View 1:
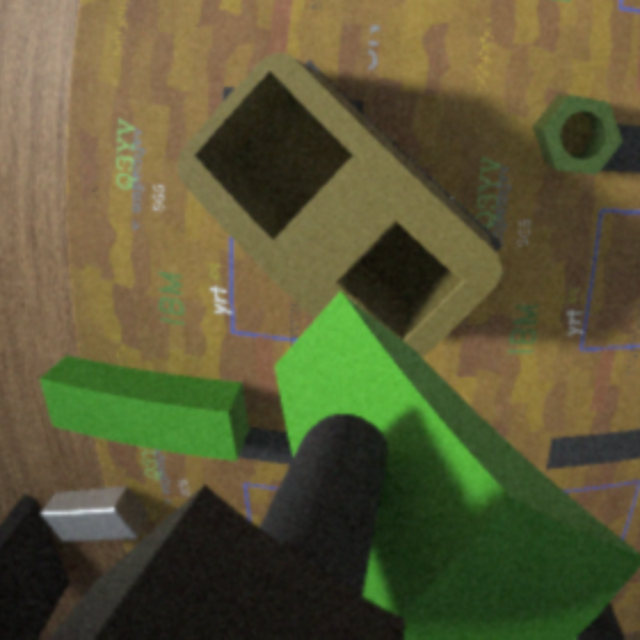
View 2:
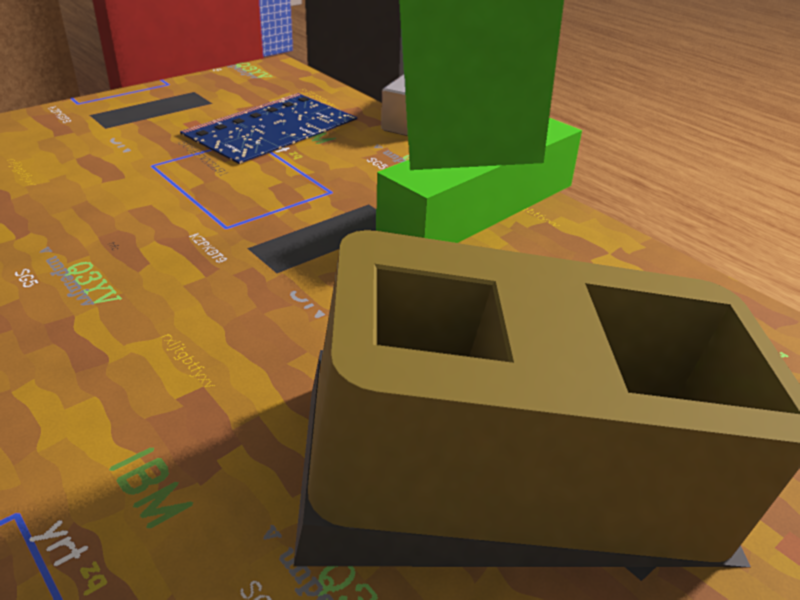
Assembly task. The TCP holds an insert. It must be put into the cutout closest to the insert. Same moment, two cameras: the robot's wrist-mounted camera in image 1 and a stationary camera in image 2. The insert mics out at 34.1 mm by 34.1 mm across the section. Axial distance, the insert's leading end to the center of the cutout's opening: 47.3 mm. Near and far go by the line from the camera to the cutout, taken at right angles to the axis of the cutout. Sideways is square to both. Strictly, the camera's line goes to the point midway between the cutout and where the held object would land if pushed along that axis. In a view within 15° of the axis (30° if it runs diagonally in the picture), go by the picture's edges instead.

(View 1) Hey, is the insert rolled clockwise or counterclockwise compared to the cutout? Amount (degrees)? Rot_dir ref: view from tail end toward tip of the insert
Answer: Counterclockwise, 0.6°
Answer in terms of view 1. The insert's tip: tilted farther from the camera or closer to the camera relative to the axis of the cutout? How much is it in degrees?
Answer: Farther, 9.2°
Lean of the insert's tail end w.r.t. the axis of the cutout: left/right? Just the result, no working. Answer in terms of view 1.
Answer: Right
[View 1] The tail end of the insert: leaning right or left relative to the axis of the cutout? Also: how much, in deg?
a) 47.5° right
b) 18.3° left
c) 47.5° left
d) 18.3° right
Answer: d
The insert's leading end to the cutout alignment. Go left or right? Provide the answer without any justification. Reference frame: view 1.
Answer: Right
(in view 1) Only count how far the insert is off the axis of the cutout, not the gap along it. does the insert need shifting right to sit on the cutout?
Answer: yes
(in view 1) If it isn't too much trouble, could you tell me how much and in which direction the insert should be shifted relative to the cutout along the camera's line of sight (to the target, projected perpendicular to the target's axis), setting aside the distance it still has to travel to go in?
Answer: 20 mm toward the camera
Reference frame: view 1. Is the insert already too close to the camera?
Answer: No
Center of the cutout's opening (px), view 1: (399, 282)
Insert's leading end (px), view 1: (346, 358)
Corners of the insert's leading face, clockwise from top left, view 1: (340, 290), (415, 350), (353, 420), (275, 365)
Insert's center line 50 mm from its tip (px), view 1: (383, 424)
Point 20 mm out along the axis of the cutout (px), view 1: (395, 295)
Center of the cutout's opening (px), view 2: (439, 310)
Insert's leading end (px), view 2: (471, 124)
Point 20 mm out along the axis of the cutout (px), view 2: (455, 251)
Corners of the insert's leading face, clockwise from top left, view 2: (406, 90), (526, 83), (543, 163), (409, 170)
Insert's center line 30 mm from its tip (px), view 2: (473, 22)
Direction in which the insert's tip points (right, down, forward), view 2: [0.06, 0.62, 0.78]
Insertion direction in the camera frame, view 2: [-0.18, 0.79, 0.58]
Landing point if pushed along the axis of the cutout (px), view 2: (434, 268)
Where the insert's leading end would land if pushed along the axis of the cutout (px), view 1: (366, 317)
